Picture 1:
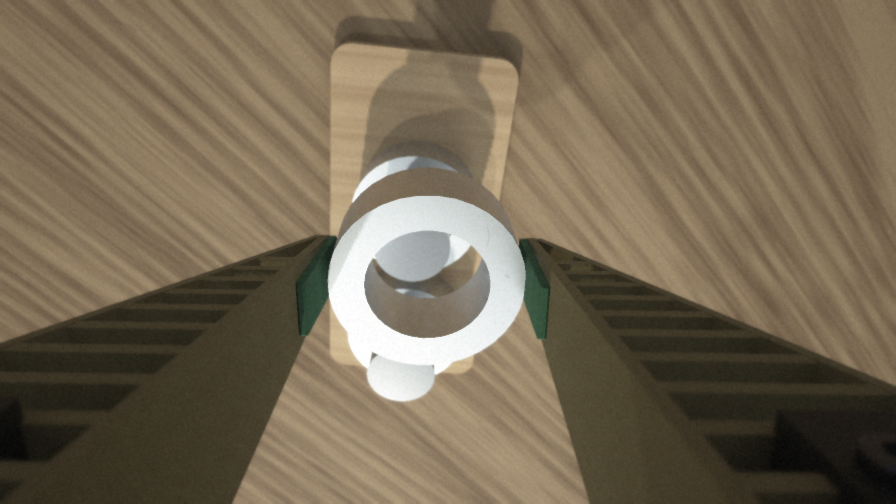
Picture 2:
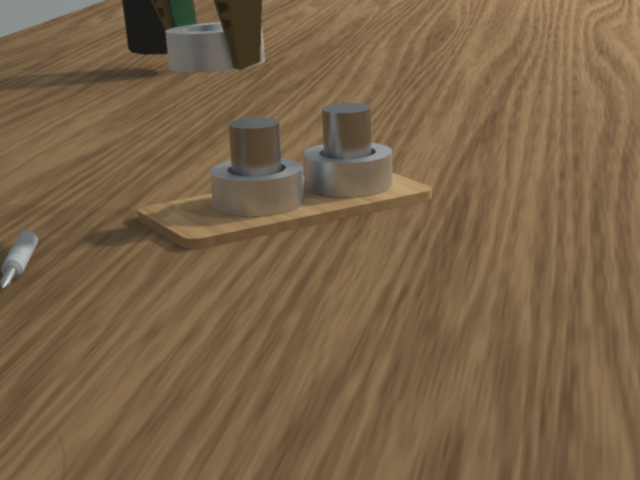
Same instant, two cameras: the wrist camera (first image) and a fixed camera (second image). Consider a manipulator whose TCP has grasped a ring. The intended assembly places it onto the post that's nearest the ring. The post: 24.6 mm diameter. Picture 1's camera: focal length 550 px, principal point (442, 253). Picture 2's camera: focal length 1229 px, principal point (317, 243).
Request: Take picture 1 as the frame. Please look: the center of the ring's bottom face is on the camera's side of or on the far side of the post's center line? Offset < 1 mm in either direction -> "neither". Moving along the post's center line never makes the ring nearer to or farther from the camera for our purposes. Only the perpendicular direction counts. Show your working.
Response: Picture 1: leading end at (426, 250), post at (411, 248)
Picture 2: leading end at (217, 65), post at (254, 122)
Let g be the gap along the axis, d the offset away from picture 1's camera, and s the offset to the right in picture 1
s ≈ 4.3 mm
In picture 1 it looks 0.2 mm out along the axis: 0.48 g + 0.88 d - 0.02 s = 0.2
In picture 2 it looks 28.0 mm out along the axis: 0.98 g + 0.1 d + 0.19 s = 28.0
Solving: g = 29.3 mm, d = -15.7 mm
So: Camera's side
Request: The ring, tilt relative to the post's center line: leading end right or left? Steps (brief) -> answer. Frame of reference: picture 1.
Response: Leading end at (426, 250)
10 mm back along its center line: (427, 270)
If it were straight, that would be at (425, 270)
The difference has a component of 1.8 px right
At about 4.15 px/mm, that's 1.8 / 4.15 = 0.4 mm
Its tail end leans asin(0.4 / 10) = 2° that way, so its leading end points left
So: Left
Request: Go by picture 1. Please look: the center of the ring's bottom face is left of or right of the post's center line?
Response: Right
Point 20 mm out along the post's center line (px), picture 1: (407, 281)
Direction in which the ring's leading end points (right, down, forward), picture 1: [-0.04, -0.47, 0.88]
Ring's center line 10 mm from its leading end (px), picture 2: (215, 43)
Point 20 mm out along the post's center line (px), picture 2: (251, 82)
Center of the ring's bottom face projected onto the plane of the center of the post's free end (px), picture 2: (221, 126)
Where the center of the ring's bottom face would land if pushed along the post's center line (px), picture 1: (429, 204)
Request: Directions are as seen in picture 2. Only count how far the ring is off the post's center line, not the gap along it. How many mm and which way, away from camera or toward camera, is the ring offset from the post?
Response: 3.1 mm toward the camera.
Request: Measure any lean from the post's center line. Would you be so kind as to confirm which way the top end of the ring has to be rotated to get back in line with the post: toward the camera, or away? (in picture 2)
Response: Toward
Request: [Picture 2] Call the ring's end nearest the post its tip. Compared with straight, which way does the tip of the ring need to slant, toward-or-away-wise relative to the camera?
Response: Away from the camera
